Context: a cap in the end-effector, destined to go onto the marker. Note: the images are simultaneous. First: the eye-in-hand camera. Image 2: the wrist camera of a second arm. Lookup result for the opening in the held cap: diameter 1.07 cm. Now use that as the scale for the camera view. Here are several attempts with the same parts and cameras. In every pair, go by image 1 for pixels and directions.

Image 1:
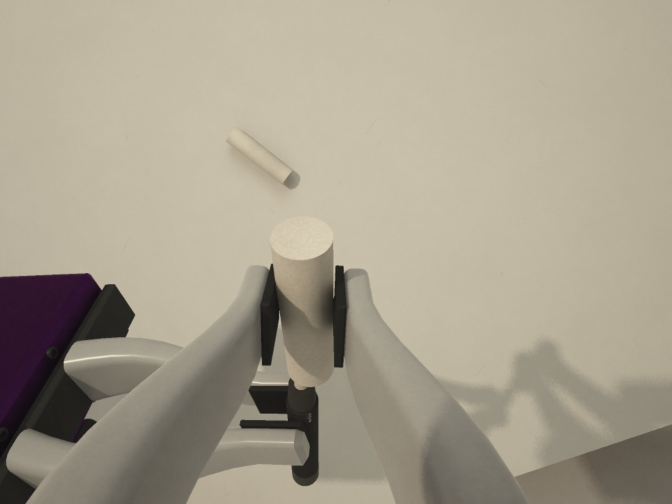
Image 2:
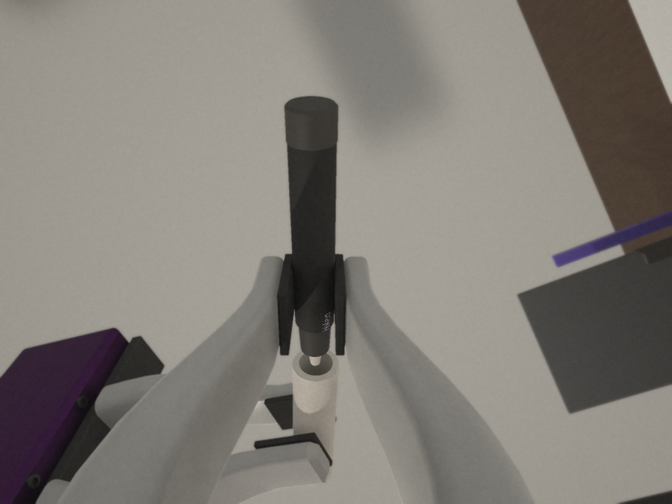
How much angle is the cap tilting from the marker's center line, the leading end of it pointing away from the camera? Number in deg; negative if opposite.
+1
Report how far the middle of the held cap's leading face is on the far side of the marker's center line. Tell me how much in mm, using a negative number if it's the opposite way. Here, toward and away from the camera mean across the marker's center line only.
-0.5
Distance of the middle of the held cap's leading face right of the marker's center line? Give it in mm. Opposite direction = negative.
+3.2
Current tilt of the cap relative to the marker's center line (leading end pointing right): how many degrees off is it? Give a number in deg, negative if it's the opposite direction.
+2
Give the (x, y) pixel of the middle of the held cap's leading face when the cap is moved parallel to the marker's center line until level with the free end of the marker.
[310, 372]
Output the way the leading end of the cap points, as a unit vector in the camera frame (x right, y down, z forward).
[0.00, 0.71, 0.70]

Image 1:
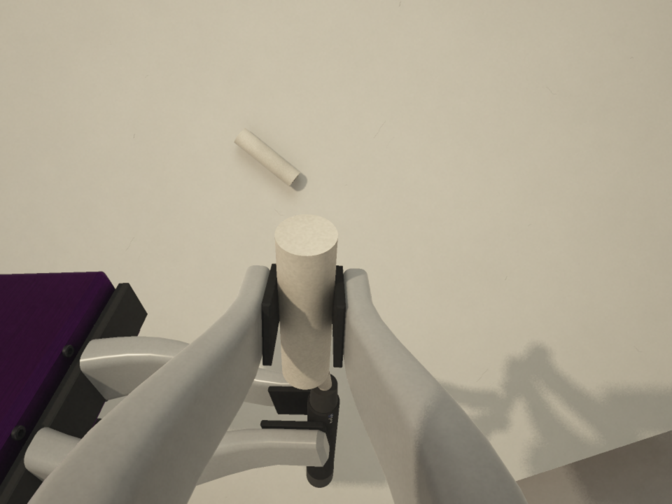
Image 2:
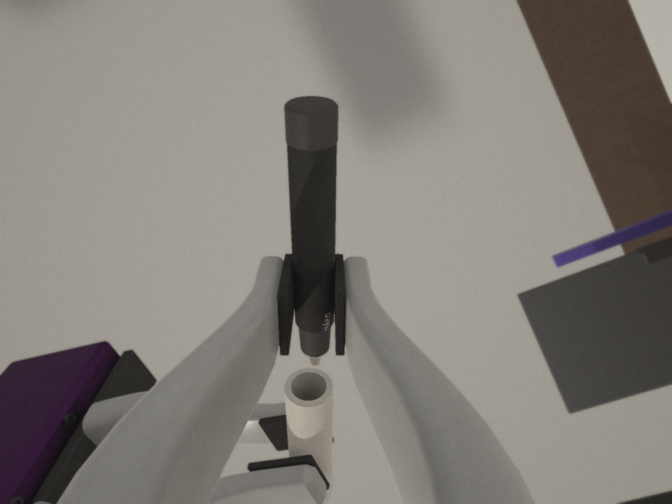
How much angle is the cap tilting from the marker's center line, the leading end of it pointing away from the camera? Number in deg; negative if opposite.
0
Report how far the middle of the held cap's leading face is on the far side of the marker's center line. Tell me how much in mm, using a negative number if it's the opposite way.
-1.3
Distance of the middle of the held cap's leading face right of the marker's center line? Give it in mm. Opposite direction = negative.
-6.1
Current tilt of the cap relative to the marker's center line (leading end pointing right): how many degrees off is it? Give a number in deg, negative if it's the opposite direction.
0
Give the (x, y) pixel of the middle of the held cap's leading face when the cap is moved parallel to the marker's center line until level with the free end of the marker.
[305, 375]
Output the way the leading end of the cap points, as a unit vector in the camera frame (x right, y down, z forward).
[-0.04, 0.73, 0.68]
